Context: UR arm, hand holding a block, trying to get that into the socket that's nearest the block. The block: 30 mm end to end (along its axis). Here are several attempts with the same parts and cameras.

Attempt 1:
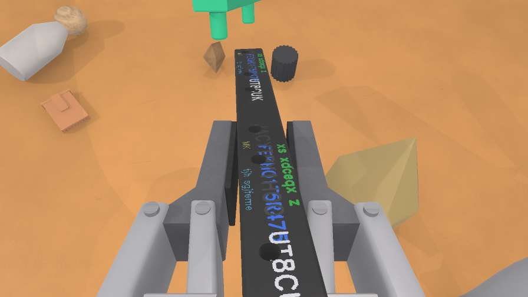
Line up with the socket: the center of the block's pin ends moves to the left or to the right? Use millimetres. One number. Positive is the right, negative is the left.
+5

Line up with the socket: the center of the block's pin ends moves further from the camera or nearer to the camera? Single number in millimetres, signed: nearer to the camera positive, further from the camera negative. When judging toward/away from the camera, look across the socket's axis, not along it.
-5

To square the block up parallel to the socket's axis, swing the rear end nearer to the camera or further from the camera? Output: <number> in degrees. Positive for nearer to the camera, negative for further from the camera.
+6
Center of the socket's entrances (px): (252, 106)

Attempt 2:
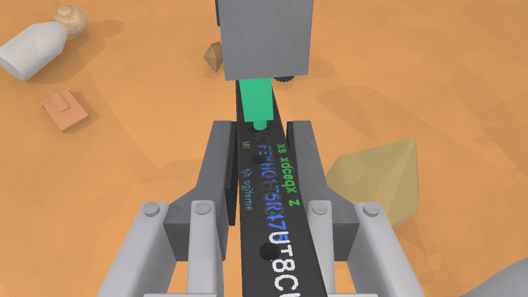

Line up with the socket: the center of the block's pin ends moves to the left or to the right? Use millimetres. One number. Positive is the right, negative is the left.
-3

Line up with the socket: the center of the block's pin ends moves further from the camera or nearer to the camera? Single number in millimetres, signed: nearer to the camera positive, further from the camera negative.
0

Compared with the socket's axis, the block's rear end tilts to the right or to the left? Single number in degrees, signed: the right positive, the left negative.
-3

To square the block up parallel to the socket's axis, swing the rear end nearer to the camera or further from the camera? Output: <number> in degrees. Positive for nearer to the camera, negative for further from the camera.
-13
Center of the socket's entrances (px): (252, 106)

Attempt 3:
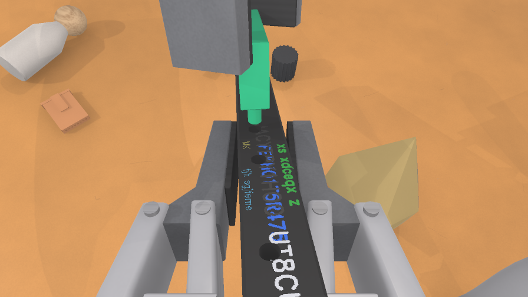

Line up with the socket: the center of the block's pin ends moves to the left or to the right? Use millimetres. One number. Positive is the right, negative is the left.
0

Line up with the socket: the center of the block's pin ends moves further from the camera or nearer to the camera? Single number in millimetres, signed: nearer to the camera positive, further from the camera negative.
0

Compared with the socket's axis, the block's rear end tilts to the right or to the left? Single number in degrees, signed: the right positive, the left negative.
0

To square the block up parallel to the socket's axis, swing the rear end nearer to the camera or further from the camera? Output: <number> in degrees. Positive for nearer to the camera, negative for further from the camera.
0
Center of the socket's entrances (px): (252, 106)

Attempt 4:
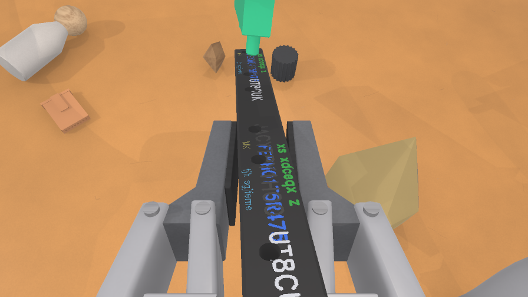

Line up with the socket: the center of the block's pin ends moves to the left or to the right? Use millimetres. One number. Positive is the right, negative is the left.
+1

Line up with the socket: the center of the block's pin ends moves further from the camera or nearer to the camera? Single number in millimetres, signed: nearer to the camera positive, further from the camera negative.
+15

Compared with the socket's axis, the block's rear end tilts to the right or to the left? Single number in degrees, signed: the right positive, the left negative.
+8

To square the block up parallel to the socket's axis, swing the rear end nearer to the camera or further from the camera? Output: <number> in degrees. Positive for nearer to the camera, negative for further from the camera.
0
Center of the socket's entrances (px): (252, 106)

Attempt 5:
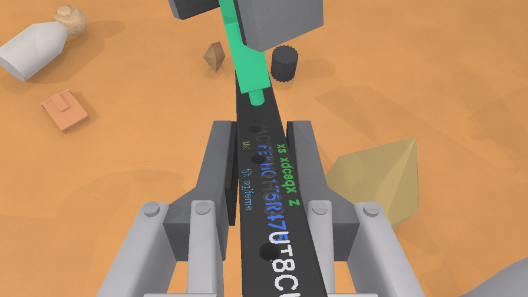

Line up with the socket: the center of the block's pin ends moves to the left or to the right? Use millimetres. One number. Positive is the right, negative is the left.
0

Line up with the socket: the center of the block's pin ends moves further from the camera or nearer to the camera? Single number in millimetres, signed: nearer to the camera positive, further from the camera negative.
0

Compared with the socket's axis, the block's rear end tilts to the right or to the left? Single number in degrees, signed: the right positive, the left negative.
-10

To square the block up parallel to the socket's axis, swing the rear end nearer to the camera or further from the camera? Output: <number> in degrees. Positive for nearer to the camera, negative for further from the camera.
-4
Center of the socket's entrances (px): (252, 106)
